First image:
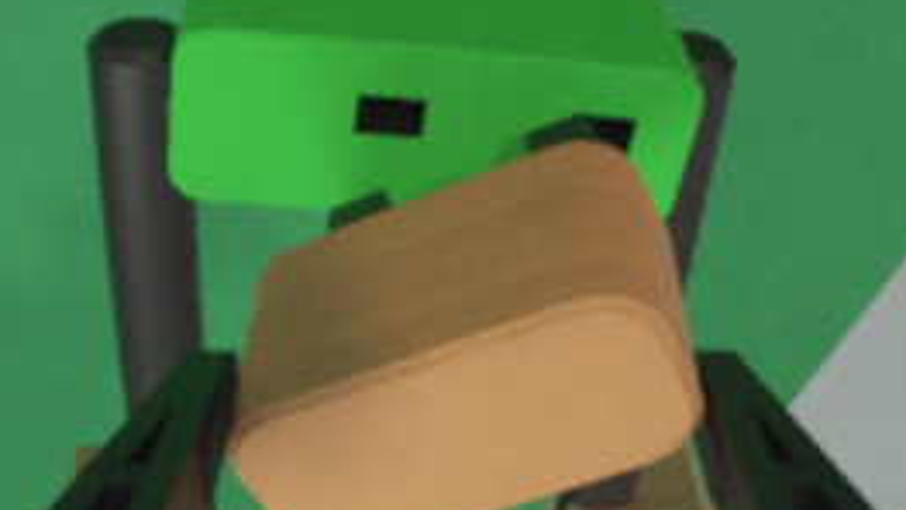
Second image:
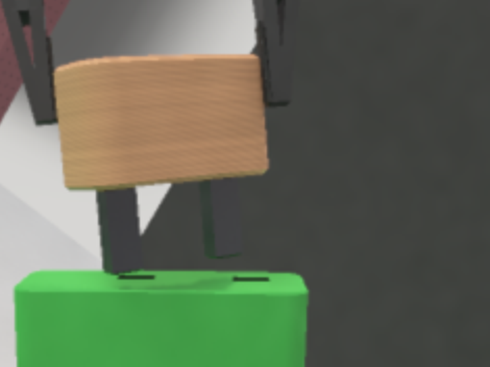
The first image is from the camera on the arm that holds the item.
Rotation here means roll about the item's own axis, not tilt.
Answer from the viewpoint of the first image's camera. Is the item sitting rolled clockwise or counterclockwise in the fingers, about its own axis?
counterclockwise
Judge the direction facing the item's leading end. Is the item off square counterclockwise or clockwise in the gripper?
clockwise
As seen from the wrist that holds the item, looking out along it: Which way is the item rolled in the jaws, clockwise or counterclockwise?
counterclockwise
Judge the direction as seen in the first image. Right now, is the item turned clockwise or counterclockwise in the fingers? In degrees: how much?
25° counterclockwise
